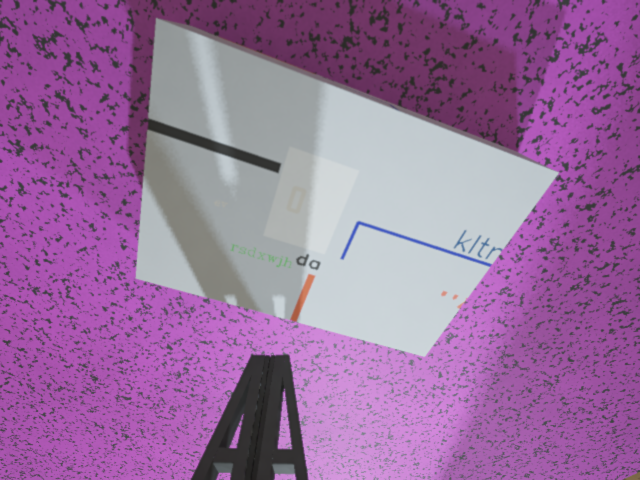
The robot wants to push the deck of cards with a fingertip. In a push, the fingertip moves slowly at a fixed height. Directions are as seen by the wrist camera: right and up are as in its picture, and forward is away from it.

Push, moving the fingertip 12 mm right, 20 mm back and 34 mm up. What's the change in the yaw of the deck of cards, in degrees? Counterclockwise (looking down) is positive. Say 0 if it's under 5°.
0
